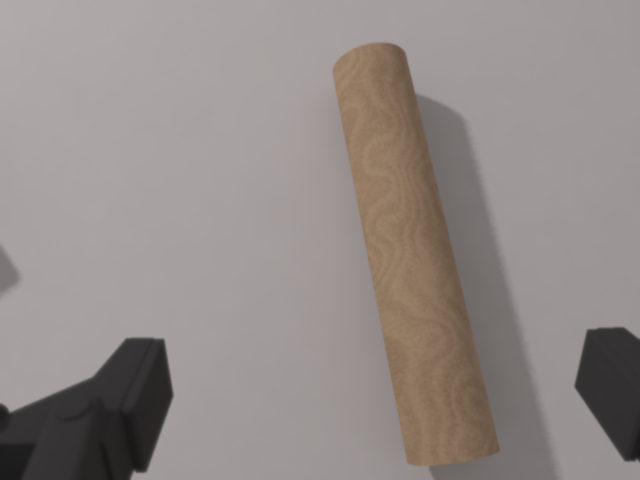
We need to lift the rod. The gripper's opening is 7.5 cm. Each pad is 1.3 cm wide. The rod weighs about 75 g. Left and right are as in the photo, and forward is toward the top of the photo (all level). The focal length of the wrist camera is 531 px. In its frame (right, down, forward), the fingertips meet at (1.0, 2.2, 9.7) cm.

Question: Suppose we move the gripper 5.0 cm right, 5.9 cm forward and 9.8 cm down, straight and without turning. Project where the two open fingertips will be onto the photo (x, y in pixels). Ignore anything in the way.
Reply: (377, 221) and (569, 217)

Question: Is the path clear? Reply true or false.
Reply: false
